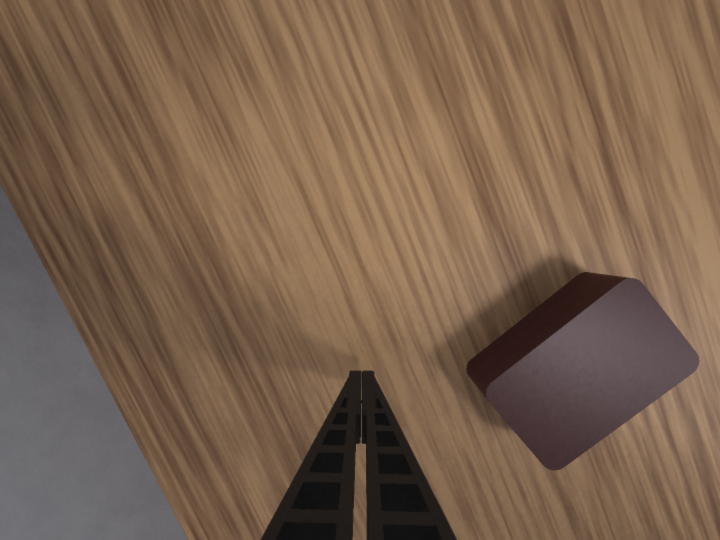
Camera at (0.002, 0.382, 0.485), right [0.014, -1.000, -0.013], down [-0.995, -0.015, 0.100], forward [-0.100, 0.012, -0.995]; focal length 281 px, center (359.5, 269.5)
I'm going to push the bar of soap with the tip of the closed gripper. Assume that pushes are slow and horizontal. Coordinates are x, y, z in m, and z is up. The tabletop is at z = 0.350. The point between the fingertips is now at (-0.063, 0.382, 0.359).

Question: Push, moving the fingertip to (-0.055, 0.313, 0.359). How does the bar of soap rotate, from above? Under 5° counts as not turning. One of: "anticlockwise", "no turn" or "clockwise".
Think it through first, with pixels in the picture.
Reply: The push goes from (361, 381) to (509, 368).
In the picture, it goes mostly right.
The center of mass is at (571, 365). Projected to the push's height, it's at (567, 363).
The push's line passes through the center of mass.
Pushing right, through the center of mass, slides it with almost no turn.
Answer: no turn
